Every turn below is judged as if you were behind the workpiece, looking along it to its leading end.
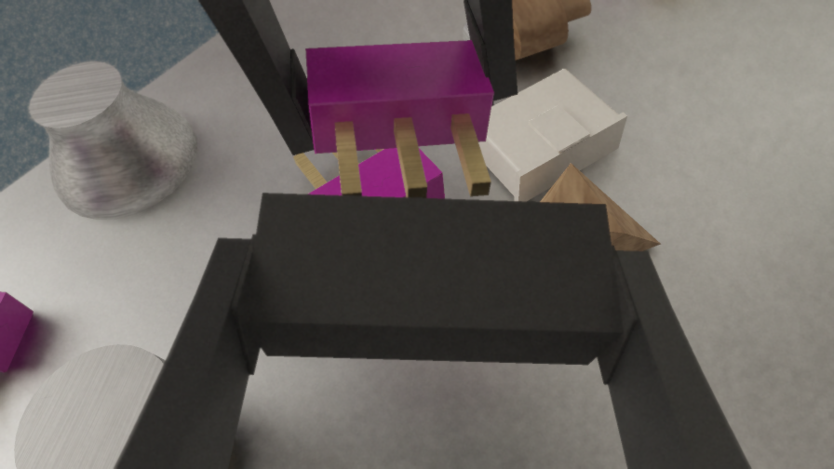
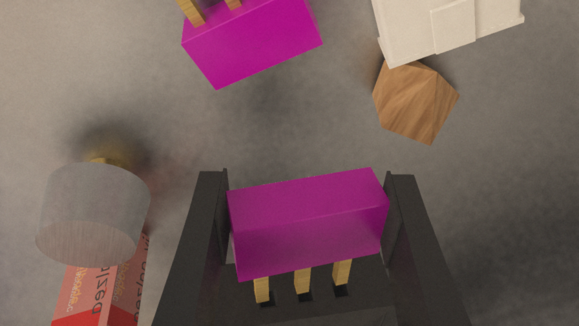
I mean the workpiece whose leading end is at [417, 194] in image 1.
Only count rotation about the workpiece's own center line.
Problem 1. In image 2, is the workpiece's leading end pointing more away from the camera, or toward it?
away

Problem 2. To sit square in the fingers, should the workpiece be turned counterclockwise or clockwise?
clockwise
